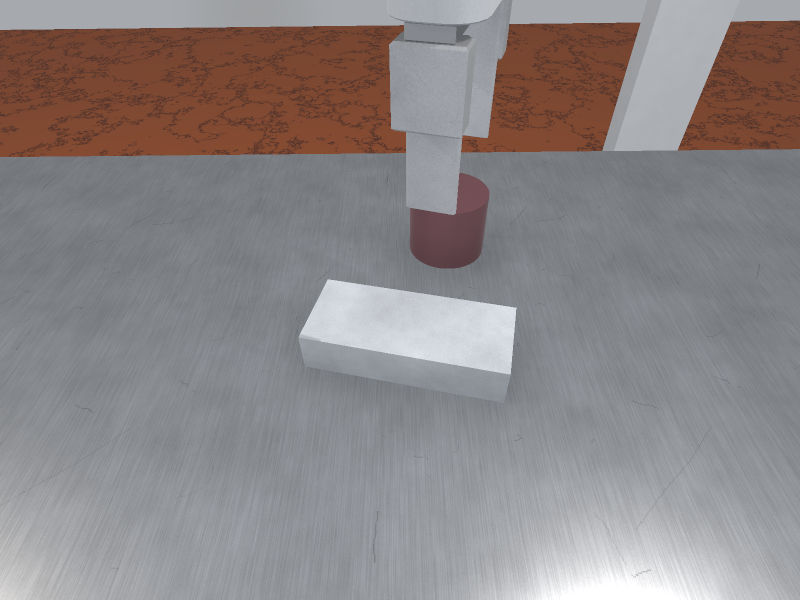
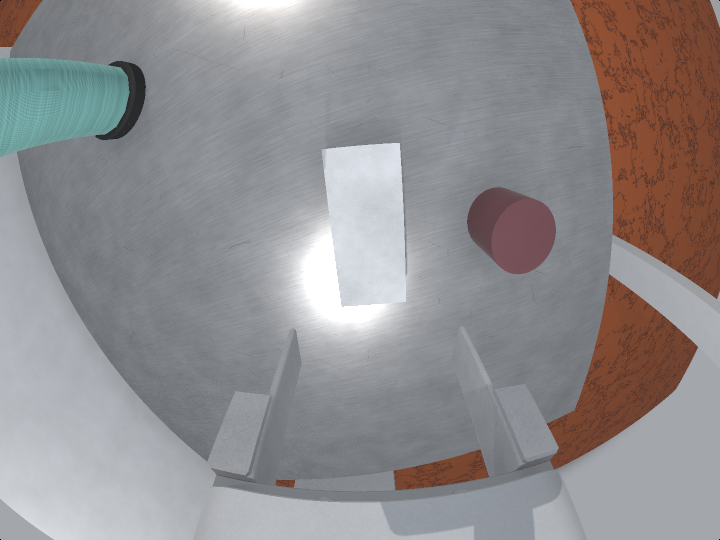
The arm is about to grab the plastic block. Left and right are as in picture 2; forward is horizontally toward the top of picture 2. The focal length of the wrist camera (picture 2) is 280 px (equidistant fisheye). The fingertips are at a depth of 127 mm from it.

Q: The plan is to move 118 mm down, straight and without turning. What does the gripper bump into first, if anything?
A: Nothing
